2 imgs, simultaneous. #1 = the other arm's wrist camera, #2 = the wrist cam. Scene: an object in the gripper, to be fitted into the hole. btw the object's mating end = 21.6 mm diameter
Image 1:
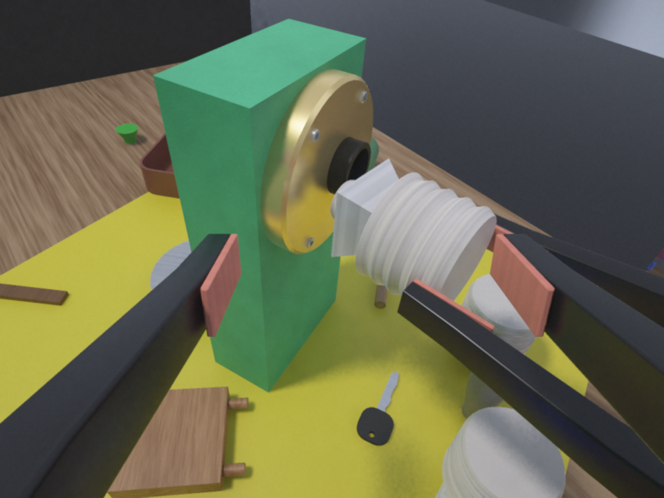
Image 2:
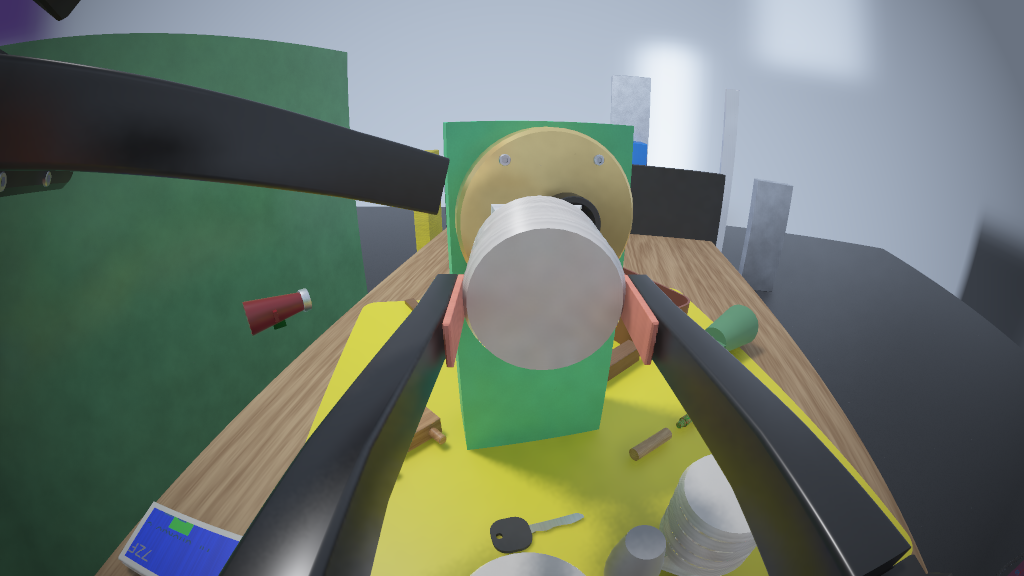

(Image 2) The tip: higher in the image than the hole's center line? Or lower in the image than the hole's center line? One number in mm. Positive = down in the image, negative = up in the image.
4.9
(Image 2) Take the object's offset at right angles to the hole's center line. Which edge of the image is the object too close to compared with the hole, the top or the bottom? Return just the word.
bottom
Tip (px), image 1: (343, 199)
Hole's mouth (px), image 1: (358, 171)
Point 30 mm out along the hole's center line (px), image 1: (412, 191)
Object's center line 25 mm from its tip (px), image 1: (385, 222)
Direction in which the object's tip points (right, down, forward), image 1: [-0.76, -0.48, 0.43]
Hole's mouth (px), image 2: (572, 227)
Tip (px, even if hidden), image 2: (534, 240)
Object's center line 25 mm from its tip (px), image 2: (537, 258)
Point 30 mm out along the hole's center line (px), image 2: (596, 247)
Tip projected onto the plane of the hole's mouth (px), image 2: (533, 239)
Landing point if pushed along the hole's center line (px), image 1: (340, 197)
